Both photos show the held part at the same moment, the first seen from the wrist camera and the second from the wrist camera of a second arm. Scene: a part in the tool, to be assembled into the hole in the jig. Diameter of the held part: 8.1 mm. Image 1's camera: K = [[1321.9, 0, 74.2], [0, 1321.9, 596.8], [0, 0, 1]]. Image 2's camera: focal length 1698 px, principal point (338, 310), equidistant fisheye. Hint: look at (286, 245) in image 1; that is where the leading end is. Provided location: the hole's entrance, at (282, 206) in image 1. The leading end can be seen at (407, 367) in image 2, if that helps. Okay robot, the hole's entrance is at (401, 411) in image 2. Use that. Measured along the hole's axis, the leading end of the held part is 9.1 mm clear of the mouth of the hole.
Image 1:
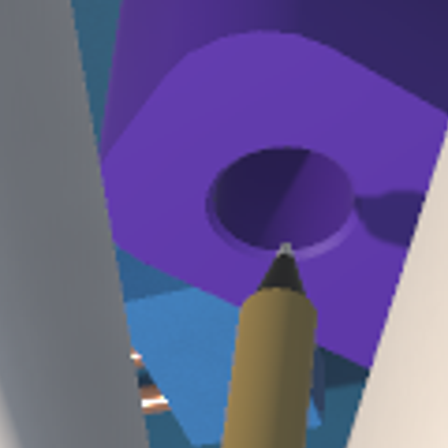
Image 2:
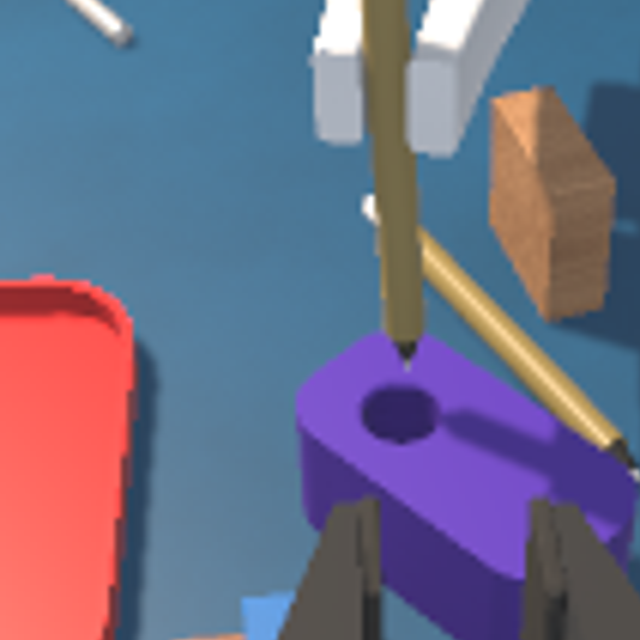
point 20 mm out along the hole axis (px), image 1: (275, 342)
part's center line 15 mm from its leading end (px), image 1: (274, 349)
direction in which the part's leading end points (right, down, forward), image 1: [0.16, -0.85, 0.50]
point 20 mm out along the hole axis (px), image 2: (400, 340)
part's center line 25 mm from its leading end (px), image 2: (401, 271)
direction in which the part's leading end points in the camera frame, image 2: [0.07, 0.75, 0.65]
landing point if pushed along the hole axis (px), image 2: (407, 399)
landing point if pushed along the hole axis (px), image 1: (289, 184)
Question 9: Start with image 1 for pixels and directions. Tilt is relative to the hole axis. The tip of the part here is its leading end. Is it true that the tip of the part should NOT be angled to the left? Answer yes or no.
no
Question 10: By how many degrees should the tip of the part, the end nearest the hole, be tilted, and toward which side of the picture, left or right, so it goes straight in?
3° to the left
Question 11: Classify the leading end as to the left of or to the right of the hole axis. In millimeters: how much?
1 mm right
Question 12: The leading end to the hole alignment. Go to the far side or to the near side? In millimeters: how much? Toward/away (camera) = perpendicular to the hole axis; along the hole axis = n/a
3 mm to the far side
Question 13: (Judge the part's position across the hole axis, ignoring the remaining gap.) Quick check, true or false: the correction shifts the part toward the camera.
False
